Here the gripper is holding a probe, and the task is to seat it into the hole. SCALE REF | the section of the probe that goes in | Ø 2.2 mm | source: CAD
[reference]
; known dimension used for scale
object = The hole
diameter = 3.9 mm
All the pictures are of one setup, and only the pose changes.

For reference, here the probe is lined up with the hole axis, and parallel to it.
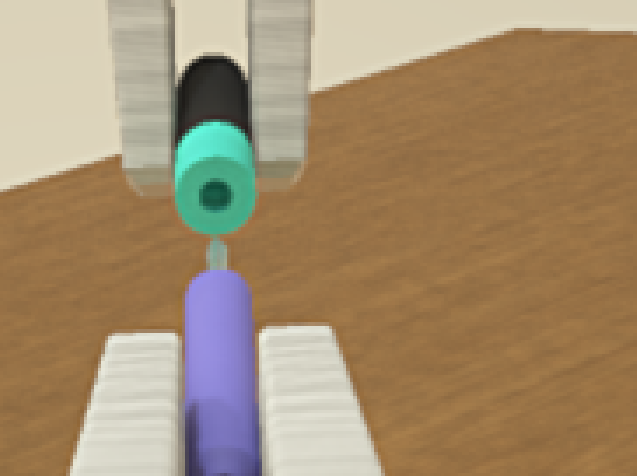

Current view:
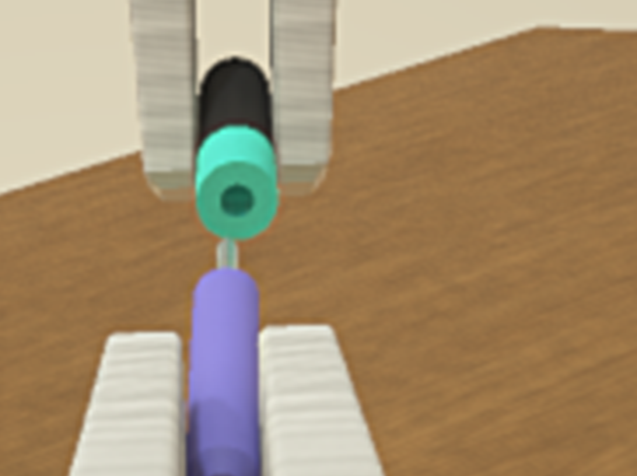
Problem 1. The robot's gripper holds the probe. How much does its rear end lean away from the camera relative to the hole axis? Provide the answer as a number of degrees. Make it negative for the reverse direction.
0

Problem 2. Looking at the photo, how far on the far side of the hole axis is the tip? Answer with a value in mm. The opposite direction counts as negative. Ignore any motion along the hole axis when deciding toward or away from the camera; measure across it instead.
0
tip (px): x=227, y=237
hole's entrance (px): x=237, y=201
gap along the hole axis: 10 mm

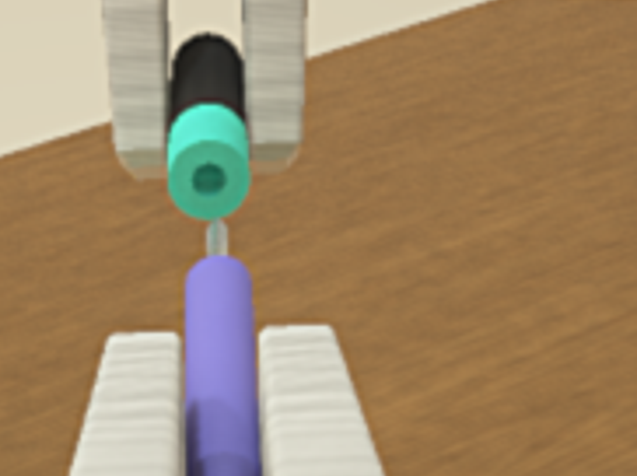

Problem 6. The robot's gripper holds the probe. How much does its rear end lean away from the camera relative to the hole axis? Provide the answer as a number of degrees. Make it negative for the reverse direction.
+2

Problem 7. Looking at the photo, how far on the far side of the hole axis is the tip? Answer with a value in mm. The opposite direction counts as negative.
0
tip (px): x=216, y=217
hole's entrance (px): x=208, y=180
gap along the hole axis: 10 mm

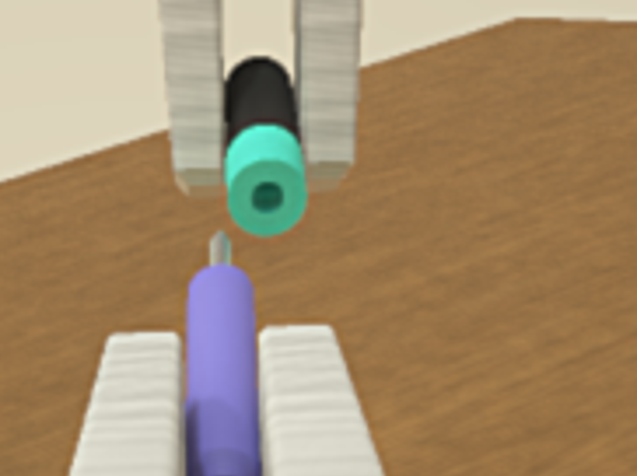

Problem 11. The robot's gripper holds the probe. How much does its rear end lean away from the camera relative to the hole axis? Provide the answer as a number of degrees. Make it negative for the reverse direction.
+1

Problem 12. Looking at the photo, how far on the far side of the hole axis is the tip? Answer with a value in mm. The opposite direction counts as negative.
-3
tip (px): x=219, y=231
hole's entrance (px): x=267, y=198
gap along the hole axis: 15 mm

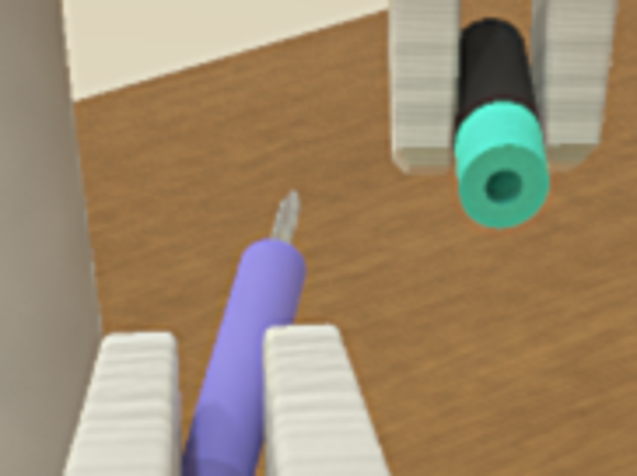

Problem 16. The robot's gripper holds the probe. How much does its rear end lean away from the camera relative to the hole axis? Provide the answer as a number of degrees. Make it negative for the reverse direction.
+4
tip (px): x=294, y=191
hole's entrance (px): x=504, y=187
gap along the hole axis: 1 mm

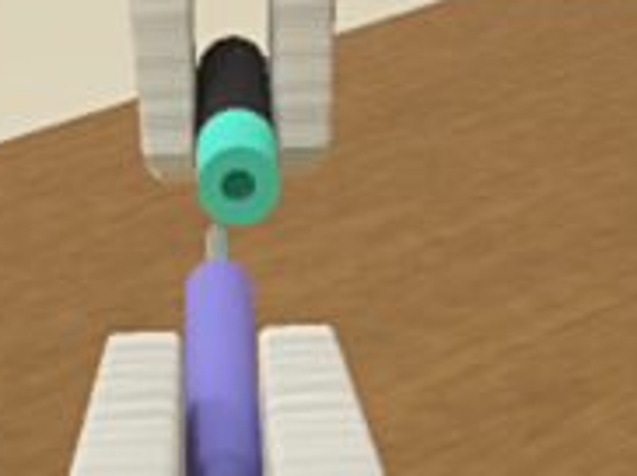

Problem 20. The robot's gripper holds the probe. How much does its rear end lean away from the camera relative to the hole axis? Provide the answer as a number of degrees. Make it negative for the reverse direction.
+1

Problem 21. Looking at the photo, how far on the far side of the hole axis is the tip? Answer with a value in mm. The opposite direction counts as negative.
-1
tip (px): x=215, y=224
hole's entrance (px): x=238, y=186
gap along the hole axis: 11 mm

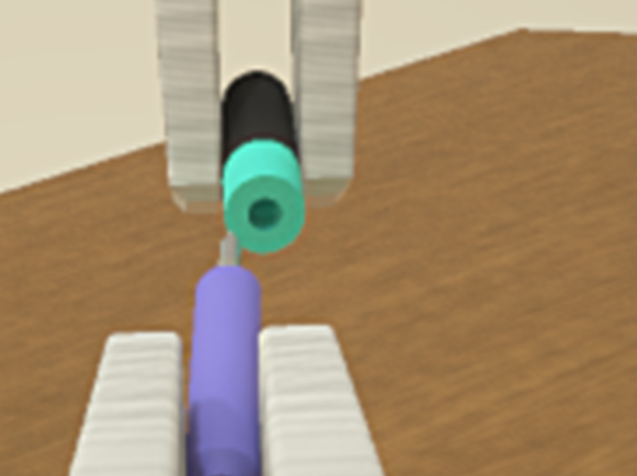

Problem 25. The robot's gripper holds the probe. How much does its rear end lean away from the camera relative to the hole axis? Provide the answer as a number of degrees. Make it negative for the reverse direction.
+1

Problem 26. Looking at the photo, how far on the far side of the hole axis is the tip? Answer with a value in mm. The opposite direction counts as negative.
-3
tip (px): x=231, y=232
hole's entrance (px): x=264, y=214
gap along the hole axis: 11 mm

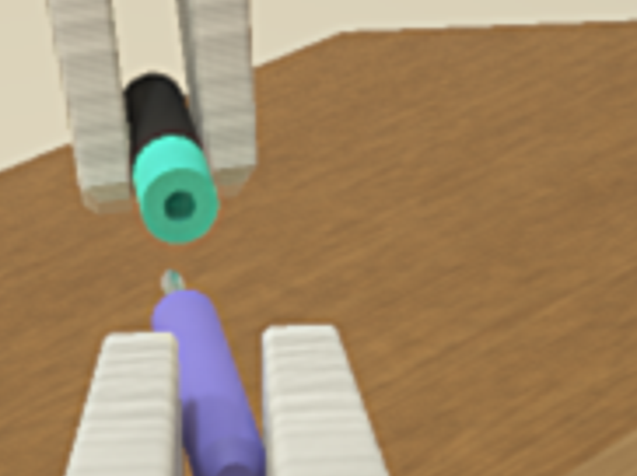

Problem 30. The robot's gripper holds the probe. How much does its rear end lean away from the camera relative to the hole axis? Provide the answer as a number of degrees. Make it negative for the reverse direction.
-4

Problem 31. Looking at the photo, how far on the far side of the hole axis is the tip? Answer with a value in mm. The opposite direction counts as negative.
-1
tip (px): x=168, y=270
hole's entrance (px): x=179, y=206
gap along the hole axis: 20 mm
